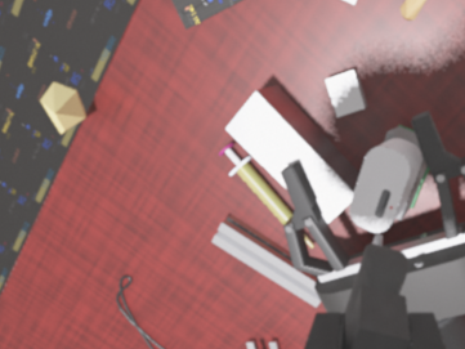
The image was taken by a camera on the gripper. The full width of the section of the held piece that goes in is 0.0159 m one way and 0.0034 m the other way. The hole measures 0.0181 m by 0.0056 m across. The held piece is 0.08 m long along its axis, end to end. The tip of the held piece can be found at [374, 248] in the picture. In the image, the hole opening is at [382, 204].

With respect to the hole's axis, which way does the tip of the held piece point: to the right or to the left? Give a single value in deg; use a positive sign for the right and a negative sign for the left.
-15
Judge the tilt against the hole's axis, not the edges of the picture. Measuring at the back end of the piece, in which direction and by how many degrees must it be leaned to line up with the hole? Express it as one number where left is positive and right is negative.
+15°
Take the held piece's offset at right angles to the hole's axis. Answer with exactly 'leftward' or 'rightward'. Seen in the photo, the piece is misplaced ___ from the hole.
rightward
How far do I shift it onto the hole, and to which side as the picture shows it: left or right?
13.3 mm to the left
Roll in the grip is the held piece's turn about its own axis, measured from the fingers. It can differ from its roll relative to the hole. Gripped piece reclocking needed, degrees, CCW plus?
+17°
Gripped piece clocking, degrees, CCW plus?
-17°
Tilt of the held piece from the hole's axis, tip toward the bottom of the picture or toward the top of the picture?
up
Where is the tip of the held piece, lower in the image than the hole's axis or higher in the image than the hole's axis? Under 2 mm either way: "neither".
lower
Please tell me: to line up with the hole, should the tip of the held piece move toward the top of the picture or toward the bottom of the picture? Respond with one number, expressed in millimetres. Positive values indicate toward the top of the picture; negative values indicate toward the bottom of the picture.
3.7
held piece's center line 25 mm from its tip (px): [374, 275]
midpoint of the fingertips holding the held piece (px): [374, 327]
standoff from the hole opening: 65.7 mm
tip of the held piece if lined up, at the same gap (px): [347, 238]
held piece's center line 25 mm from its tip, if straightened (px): [358, 268]
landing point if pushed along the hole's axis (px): [404, 211]
